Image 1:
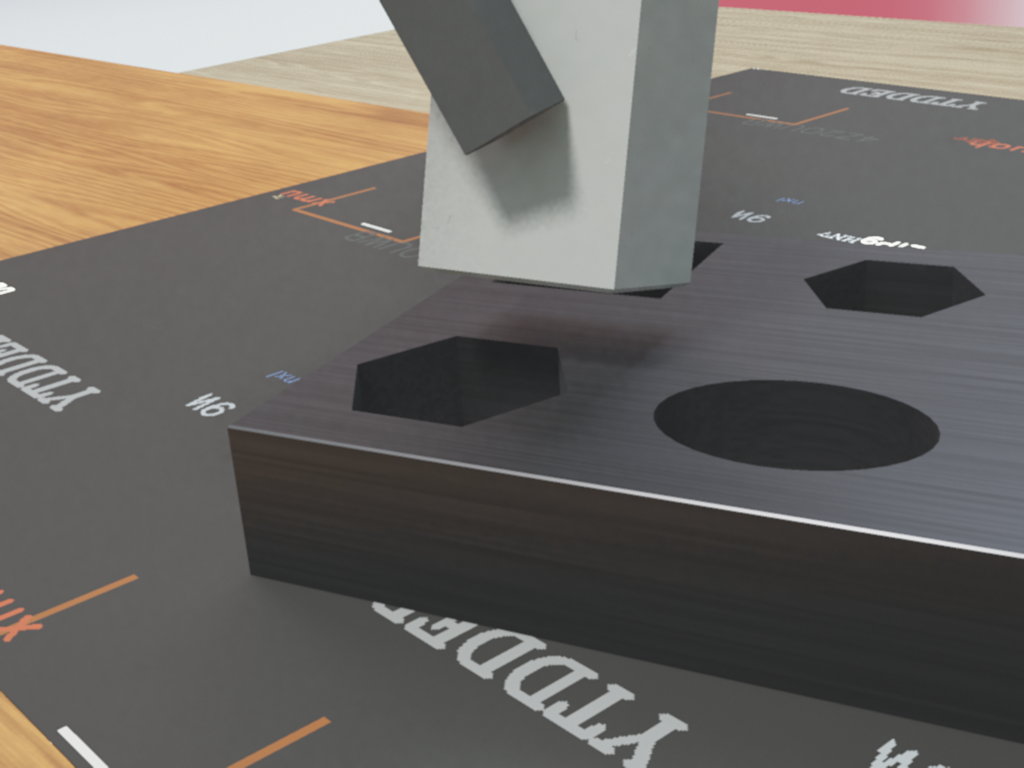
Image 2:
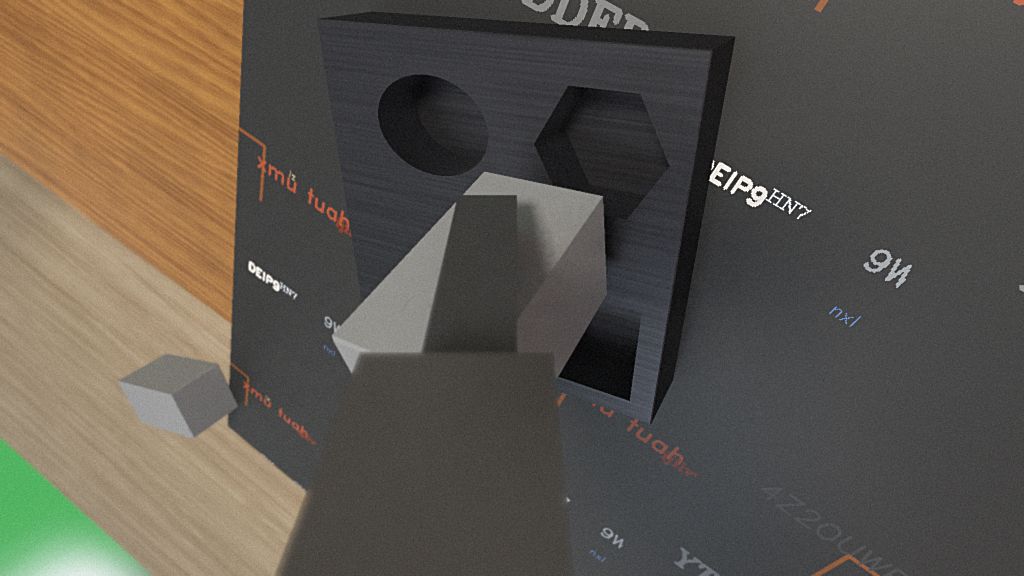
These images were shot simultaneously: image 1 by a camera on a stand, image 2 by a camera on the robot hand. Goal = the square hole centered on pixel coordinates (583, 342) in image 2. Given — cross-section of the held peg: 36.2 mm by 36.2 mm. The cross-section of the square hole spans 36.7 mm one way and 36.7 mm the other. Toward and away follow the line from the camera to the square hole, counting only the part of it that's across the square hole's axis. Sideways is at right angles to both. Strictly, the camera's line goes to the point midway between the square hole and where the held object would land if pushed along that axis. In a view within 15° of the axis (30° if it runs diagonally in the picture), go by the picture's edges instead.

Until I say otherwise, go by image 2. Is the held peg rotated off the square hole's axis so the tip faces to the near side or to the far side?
near side
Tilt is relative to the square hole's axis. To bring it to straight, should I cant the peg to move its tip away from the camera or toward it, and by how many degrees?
Tip away from the camera, 14.6°
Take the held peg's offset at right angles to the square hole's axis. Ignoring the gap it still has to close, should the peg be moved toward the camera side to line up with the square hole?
No
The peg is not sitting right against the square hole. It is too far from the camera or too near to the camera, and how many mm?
Too near to the camera, by 31.4 mm.
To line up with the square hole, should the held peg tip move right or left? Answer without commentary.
right
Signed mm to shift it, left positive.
-31.6 mm
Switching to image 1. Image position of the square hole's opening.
(609, 262)
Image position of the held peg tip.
(558, 278)
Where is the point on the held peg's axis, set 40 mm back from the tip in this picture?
(578, 47)
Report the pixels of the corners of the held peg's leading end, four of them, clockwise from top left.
(423, 270), (514, 266), (684, 286), (611, 293)
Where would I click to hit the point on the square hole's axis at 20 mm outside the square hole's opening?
(605, 167)
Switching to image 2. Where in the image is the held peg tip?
(548, 233)
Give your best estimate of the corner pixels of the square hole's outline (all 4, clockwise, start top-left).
(537, 282), (641, 311), (629, 401), (534, 368)
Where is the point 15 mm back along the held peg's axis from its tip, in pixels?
(524, 265)
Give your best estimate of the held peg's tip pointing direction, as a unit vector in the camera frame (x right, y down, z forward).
[0.48, -0.67, 0.56]
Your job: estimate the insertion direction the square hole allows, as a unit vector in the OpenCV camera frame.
[0.48, -0.45, 0.75]
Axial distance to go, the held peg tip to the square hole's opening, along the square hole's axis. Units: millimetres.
11.5 mm
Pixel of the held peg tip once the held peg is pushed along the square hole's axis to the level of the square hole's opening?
(565, 219)
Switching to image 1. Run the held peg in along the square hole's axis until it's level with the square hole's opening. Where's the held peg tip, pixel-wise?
(561, 339)
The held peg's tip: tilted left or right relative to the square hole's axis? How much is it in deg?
left, 8.0°
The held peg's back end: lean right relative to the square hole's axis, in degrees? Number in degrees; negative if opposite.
8.0
